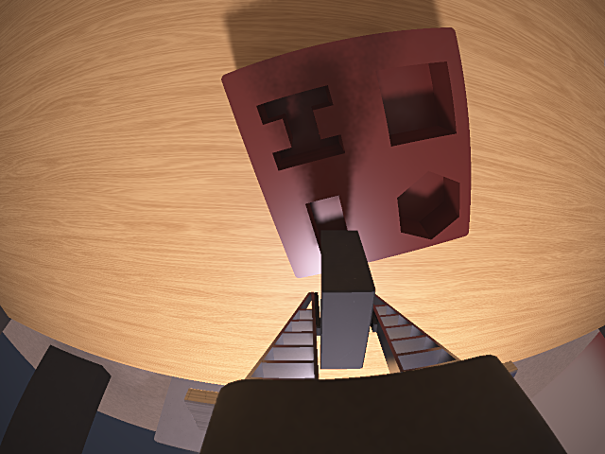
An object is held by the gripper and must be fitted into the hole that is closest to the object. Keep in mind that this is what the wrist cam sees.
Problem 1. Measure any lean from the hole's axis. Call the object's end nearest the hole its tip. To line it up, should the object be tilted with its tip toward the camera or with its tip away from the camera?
Tilt it 9° with its tip toward the camera.
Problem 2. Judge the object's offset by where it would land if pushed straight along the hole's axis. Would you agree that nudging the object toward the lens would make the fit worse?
No
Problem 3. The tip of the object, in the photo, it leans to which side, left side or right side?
right
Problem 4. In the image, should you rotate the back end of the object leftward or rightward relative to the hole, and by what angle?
Rightward, 2°
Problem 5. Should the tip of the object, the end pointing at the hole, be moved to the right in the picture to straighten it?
No
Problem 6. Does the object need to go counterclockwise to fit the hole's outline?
Yes
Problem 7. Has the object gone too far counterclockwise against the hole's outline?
No
